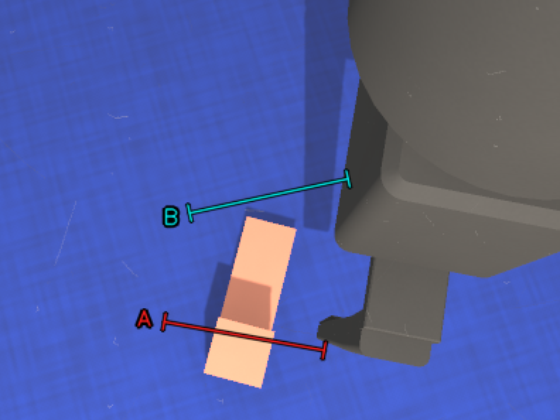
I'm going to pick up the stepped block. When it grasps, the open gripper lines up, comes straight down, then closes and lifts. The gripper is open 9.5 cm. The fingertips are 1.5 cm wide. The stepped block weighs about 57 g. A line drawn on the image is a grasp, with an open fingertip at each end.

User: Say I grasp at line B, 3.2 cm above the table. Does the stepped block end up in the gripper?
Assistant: No.
